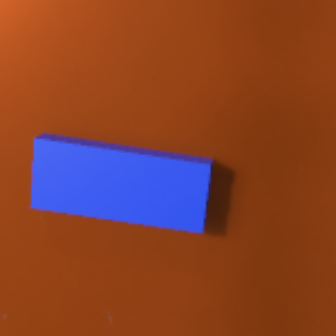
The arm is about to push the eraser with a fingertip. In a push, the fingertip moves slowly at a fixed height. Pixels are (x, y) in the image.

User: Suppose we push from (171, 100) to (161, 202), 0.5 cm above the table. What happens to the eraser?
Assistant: It slides, and turns clockwise by about 40° (seen from above).
